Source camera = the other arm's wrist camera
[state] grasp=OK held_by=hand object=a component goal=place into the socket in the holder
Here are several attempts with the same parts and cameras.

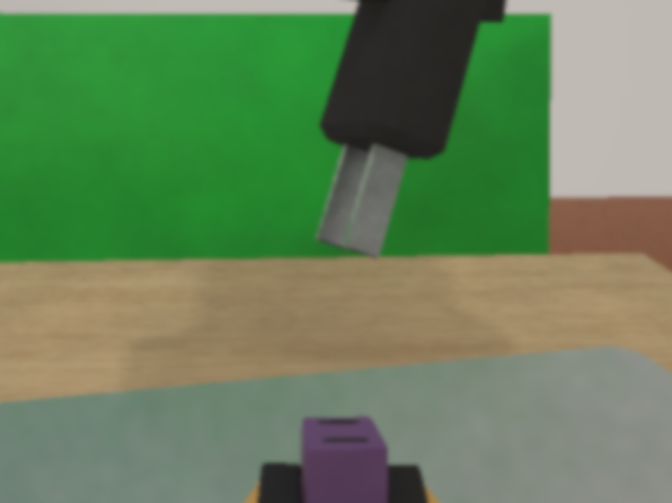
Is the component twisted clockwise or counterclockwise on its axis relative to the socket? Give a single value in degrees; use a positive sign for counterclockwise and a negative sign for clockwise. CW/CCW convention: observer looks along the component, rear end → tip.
19

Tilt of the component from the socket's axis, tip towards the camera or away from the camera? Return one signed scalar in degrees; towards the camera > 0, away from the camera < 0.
2

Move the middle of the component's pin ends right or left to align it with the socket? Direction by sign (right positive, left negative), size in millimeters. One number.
0

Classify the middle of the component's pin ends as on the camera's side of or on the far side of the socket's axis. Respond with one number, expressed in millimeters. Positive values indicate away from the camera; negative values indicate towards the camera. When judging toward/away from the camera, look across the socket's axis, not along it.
-6
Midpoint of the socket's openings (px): x=341, y=430
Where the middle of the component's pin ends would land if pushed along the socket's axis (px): x=344, y=439

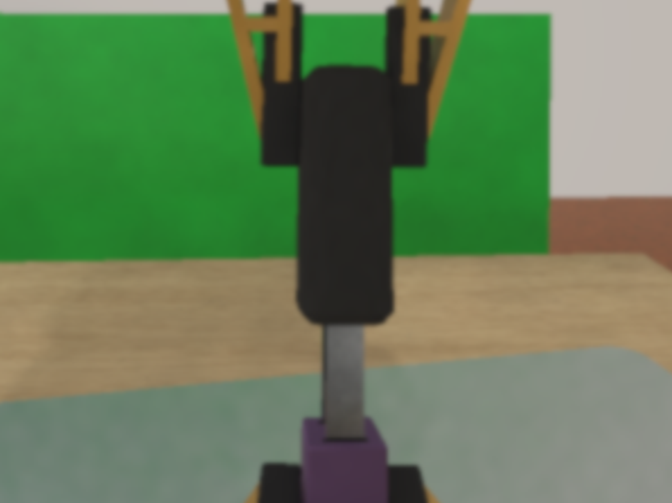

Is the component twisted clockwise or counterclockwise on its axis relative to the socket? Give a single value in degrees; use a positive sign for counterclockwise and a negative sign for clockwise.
0

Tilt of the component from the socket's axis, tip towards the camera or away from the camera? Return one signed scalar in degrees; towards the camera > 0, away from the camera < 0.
0

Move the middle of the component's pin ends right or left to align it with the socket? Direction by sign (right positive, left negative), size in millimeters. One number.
0

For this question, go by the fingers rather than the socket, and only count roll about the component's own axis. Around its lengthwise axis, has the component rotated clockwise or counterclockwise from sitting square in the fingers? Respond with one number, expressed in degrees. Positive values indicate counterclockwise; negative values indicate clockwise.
0

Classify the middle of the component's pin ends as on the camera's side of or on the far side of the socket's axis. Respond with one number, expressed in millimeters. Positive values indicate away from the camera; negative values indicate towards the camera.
0
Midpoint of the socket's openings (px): x=341, y=430
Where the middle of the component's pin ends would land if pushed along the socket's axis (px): x=341, y=430

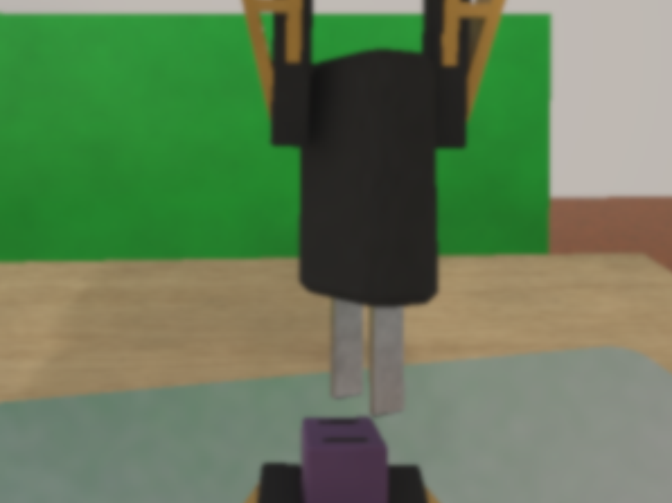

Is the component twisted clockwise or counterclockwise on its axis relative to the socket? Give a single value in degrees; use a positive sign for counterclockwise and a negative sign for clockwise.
27

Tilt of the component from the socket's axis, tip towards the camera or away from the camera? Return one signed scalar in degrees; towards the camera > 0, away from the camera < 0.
-3

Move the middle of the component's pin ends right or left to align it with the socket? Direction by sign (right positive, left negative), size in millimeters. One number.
-4

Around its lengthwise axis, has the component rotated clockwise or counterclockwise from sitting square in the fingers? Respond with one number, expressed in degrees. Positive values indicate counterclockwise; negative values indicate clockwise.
27

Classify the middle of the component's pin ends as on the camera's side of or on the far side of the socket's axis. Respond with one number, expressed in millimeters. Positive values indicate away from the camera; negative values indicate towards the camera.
3
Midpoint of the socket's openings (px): x=341, y=430
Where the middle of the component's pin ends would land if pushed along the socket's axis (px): x=366, y=427

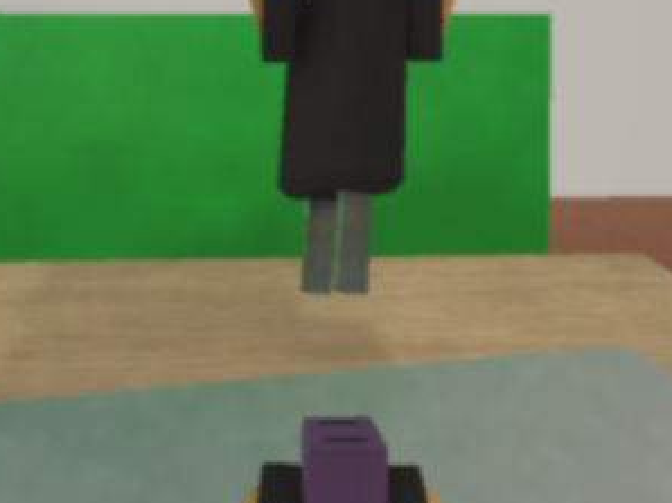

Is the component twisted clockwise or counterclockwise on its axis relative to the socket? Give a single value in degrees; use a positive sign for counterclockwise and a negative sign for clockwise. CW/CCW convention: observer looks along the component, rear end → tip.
26

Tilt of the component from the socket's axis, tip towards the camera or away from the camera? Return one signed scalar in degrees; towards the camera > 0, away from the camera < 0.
6

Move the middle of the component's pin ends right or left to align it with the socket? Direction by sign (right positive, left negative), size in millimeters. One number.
2

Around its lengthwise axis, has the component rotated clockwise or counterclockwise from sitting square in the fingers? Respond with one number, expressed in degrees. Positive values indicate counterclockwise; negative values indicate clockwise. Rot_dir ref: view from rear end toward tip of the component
26

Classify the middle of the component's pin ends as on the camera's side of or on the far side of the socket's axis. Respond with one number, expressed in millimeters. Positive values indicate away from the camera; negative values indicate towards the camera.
4
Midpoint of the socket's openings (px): x=341, y=430
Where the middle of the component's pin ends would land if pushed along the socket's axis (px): x=332, y=424

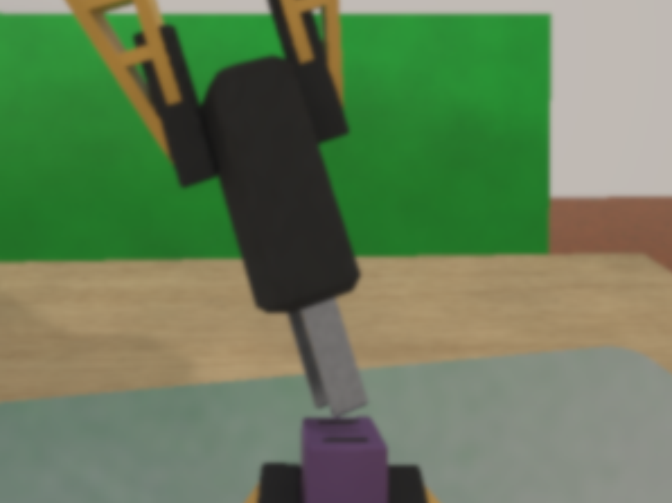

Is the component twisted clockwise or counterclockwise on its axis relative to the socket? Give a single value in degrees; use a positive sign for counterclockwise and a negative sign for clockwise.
11

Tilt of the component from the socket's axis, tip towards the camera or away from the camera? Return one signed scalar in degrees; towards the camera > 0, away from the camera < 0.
1

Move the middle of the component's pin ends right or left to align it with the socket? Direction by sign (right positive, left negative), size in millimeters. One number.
0

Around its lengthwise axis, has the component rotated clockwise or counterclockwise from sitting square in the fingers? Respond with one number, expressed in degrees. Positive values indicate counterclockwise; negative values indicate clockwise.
14

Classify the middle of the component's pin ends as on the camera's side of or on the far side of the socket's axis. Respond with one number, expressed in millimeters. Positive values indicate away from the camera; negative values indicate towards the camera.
2
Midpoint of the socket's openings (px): x=341, y=430
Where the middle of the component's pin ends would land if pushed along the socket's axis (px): x=341, y=428

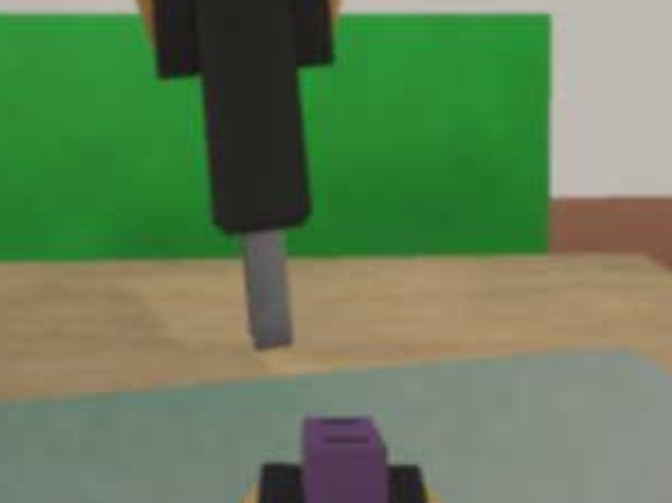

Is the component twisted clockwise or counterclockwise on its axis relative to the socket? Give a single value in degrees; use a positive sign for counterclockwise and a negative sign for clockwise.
4

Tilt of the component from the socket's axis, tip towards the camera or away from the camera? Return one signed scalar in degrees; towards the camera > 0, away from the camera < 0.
-3

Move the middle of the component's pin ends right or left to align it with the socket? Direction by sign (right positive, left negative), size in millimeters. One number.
12

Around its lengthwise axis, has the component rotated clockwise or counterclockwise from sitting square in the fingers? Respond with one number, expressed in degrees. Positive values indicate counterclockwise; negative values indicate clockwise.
0

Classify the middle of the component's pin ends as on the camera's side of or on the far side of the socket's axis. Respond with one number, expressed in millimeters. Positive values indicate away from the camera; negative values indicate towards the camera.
-8
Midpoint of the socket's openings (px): x=341, y=430
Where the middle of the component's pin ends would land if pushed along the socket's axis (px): x=268, y=443

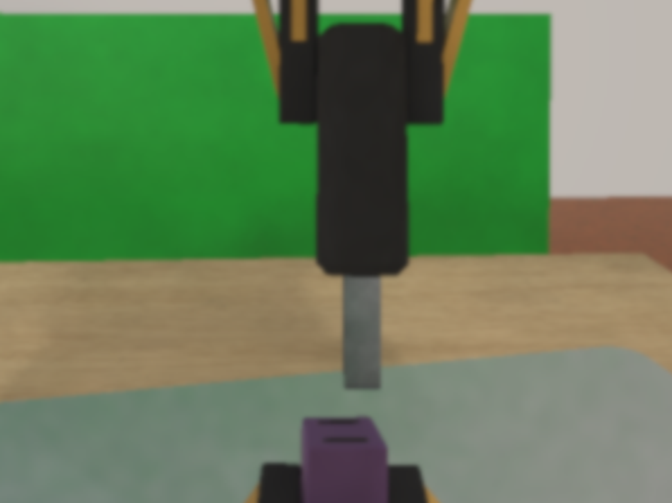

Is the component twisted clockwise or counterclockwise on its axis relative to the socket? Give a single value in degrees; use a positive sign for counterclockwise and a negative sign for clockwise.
-4

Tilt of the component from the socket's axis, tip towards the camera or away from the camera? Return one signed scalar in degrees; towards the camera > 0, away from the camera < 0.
0

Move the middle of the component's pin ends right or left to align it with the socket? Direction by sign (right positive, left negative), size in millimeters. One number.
-3

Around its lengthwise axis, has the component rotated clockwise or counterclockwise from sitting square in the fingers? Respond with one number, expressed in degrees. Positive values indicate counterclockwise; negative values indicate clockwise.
0

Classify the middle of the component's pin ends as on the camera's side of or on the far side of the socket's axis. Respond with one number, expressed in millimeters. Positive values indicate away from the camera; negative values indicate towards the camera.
0
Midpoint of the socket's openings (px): x=341, y=430
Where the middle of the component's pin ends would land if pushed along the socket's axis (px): x=361, y=430

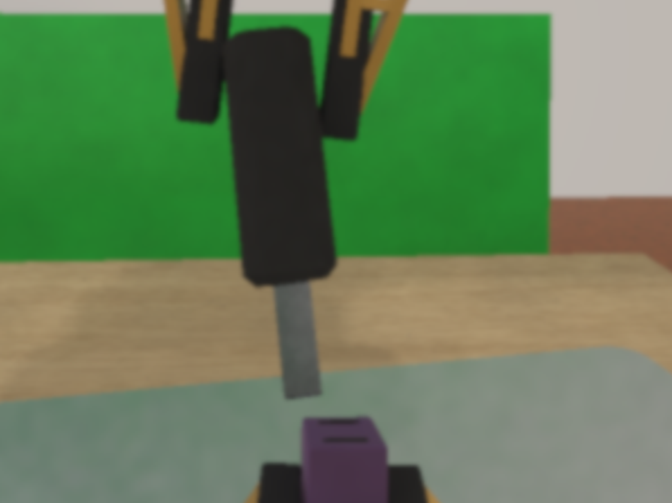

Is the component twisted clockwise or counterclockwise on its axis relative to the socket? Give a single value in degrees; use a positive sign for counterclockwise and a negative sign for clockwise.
0

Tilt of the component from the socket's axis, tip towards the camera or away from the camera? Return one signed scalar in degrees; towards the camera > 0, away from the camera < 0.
1

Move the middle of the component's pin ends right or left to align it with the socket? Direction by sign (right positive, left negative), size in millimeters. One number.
7

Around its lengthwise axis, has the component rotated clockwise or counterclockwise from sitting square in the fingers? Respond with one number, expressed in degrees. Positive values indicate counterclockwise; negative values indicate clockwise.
0

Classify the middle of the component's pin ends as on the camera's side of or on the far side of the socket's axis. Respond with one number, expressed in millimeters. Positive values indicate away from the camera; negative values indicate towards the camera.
-2
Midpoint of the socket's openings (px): x=341, y=430
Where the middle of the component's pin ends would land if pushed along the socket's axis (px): x=301, y=432
